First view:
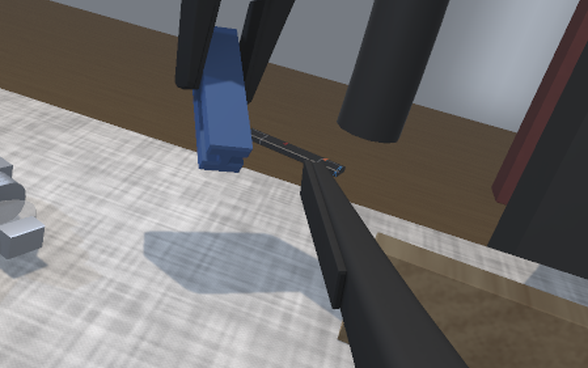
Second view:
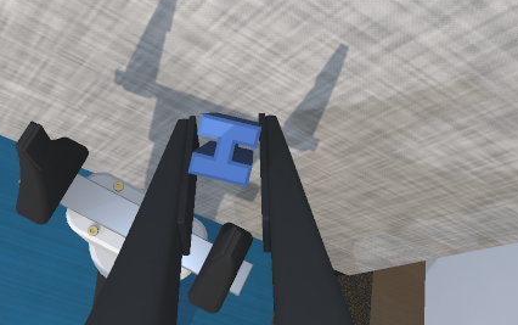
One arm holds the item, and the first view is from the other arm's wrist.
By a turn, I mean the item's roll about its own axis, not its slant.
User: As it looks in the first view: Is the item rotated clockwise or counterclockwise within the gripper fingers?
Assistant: Counterclockwise
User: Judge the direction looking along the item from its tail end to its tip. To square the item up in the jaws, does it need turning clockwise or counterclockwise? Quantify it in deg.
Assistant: 16 degrees counterclockwise
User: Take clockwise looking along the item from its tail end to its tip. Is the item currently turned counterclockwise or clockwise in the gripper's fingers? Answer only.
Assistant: Clockwise
